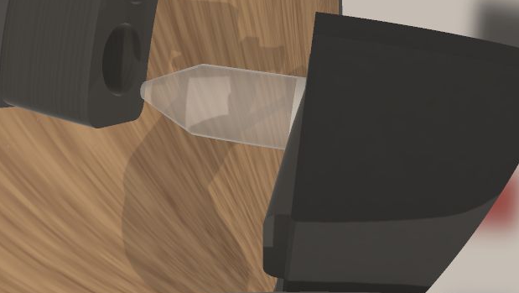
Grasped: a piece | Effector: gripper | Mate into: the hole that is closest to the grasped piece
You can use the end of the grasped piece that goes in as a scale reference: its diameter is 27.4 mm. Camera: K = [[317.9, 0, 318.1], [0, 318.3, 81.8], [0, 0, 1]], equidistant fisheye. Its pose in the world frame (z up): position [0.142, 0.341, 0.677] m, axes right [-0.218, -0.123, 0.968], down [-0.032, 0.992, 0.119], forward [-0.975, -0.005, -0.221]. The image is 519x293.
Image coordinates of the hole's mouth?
(123, 59)
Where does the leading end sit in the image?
(144, 90)
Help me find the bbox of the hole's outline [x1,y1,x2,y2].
[102, 23, 140, 95]
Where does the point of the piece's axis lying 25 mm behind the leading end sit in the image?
(200, 99)
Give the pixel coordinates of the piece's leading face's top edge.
(145, 81)
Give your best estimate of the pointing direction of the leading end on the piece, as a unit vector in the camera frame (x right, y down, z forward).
[-0.99, -0.14, -0.04]
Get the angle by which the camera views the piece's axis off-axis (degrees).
61
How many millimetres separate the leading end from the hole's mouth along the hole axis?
9 mm
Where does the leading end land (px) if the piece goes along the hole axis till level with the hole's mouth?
(127, 87)
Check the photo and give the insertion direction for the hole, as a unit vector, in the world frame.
[0.26, 0.00, -0.97]
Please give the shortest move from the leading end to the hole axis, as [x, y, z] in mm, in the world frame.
[5.4, -11.1, 1.5]
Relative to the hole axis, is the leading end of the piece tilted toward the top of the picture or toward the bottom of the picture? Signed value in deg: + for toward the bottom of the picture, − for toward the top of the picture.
-1
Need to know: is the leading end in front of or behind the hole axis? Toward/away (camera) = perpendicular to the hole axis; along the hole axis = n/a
Behind
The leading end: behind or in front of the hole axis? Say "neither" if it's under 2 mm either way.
Behind
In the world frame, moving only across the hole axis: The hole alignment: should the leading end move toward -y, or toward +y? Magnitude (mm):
11 mm -y
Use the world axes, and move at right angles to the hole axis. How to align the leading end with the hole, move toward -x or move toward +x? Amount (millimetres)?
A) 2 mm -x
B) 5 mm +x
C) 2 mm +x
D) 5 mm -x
B
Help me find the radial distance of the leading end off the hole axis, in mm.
12
